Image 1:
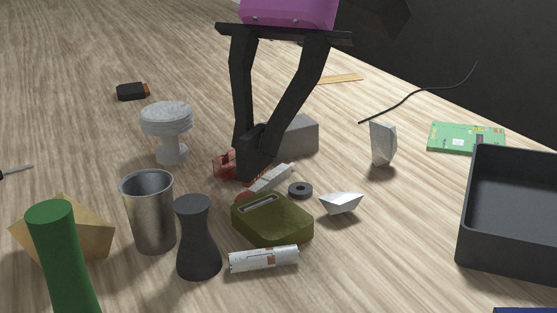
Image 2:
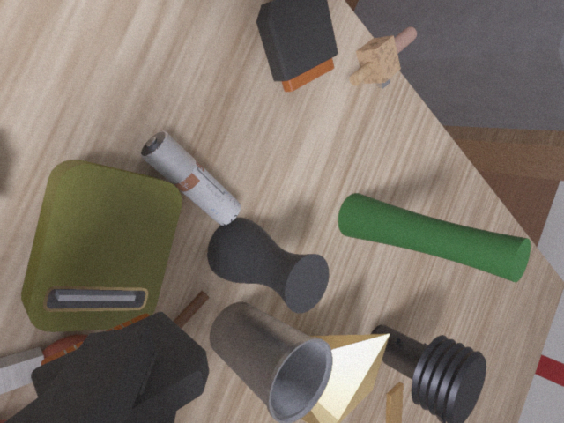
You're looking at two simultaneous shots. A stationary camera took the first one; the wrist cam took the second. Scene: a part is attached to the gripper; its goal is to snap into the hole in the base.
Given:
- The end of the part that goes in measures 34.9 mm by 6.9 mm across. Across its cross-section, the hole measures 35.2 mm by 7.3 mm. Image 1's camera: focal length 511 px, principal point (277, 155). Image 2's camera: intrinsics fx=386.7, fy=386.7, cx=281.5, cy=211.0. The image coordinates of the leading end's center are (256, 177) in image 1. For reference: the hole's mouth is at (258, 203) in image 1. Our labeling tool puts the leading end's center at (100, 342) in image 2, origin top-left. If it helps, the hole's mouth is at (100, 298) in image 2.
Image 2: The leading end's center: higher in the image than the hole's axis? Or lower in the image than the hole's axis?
lower
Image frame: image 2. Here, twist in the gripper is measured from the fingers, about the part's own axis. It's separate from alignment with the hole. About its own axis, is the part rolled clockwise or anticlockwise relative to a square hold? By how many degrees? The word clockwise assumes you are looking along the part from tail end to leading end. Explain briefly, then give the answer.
Across its leading end, its midline runs from (42, 369) to (150, 319)
Square in the fingers, that would run from (44, 373) to (149, 315)
So it's rolled about 5° clockwise
So: clockwise, 5°
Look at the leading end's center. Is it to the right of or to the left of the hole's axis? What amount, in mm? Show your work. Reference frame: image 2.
Leading end at (100, 342), hole at (100, 298)
Gap along the axis ≈ 19.5 mm
Pushed straight in, it lands at (84, 318)
Its miss has a component of 18.9 px to the left
Scale that way ≈ 2.97 px/mm
Offset = 18.9 / 2.97 = 6.4 mm
So: left, 6.4 mm
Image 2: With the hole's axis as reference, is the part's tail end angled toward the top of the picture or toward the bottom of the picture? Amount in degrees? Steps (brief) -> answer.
Leading end at (100, 342)
30 mm back along its center line: (134, 390)
If it were straight, that would be at (134, 391)
The difference has a component of 0.9 px toward the top of the picture
At about 3.01 px/mm, that's 0.9 / 3.01 = 0.3 mm
Its tail end leans asin(0.3 / 30) = 1° that way, so its leading end points toward the bottom of the picture
So: up, 1°
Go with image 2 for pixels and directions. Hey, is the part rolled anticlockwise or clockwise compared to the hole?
anticlockwise
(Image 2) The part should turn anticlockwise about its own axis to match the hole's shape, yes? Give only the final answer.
no
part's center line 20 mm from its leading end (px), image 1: (255, 155)
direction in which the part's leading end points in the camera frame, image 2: [-0.65, -0.20, 0.73]
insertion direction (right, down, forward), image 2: [-0.65, -0.21, 0.73]
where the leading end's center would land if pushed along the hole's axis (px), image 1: (257, 197)
